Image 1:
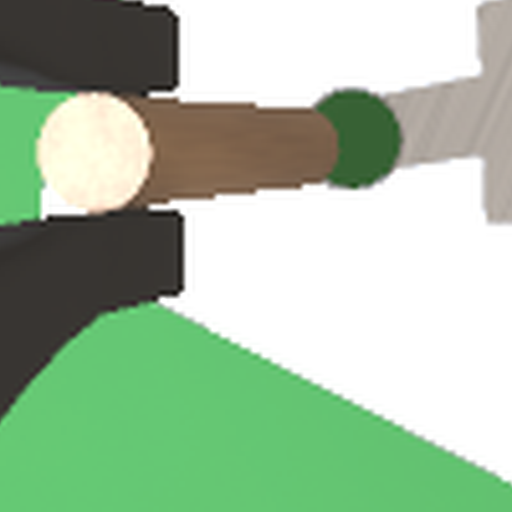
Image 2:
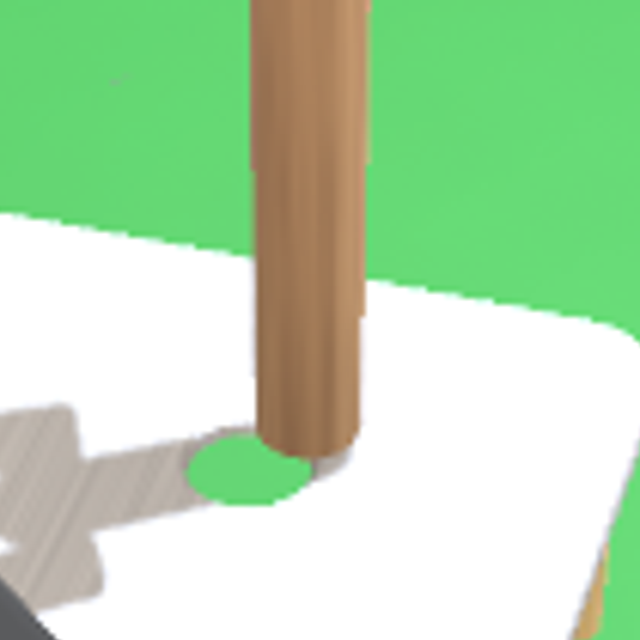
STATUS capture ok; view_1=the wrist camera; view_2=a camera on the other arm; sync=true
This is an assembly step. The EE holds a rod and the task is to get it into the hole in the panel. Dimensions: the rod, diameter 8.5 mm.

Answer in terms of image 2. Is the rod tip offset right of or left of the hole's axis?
Right
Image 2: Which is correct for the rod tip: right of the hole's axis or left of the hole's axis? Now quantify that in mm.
Right, 4.7 mm
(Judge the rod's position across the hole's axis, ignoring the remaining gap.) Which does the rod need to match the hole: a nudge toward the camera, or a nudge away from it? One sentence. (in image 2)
It needs a nudge toward the camera.
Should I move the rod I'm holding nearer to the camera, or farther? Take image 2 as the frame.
I should move it nearer.
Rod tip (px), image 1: (298, 147)
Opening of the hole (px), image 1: (350, 139)
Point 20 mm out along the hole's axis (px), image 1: (307, 139)
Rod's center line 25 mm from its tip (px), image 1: (236, 148)
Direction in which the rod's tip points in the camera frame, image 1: [0.38, 0.04, 0.93]
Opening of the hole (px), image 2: (249, 460)
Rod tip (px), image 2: (308, 423)
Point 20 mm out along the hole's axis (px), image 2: (245, 252)
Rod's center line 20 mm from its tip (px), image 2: (309, 212)
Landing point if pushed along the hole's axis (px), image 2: (308, 447)
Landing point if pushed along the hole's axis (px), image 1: (303, 147)
